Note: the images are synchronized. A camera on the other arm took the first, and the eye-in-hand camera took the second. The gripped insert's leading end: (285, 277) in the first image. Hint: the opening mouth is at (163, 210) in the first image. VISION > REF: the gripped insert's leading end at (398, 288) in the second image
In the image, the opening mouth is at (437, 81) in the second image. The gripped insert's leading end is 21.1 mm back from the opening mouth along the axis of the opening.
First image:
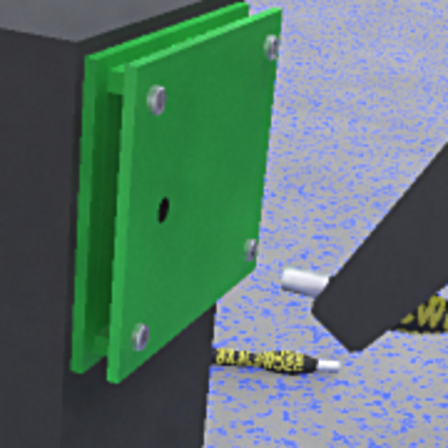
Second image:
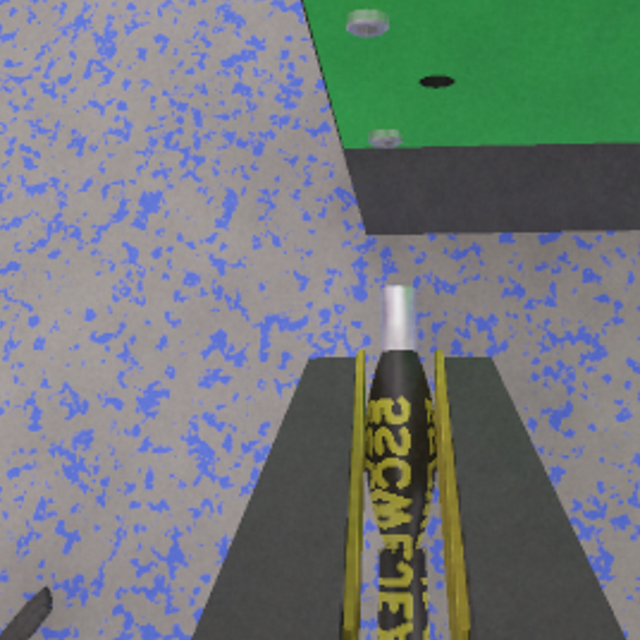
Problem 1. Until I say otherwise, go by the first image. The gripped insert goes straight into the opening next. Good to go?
No. Move the gripped insert 5.4 mm toward the top of the picture and 2.7 mm further from the camera. Then push it straight in.
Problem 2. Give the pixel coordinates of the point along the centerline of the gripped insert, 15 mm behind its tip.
(388, 303)
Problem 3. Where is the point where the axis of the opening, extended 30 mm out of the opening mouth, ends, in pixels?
(360, 254)
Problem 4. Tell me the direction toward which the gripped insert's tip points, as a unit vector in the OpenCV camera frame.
[-0.92, -0.25, 0.31]
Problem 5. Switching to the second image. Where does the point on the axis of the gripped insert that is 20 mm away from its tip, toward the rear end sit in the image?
(401, 496)
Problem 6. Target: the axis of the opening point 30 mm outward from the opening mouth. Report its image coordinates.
(444, 372)
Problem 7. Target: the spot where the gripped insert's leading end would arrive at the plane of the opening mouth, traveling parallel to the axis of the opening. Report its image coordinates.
(396, 95)
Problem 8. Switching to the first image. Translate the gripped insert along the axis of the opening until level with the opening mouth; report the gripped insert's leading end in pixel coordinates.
(148, 245)
